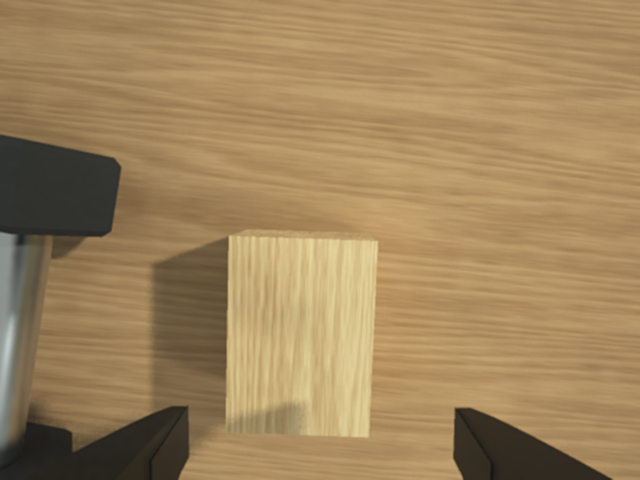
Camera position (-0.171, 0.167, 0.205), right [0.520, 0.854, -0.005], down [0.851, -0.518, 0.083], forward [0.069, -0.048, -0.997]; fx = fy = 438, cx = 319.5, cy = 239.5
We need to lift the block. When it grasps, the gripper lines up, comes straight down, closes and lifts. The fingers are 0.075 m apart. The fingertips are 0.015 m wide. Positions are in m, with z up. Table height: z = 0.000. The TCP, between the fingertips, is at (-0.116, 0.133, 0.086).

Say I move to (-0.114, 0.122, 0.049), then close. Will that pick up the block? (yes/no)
no

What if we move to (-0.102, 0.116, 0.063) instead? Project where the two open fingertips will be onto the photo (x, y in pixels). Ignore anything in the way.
(192, 454) and (412, 456)

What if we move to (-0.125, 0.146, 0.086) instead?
(212, 380) and (479, 381)

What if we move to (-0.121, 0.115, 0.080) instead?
(137, 436) and (388, 438)

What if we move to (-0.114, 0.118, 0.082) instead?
(155, 456) and (410, 458)
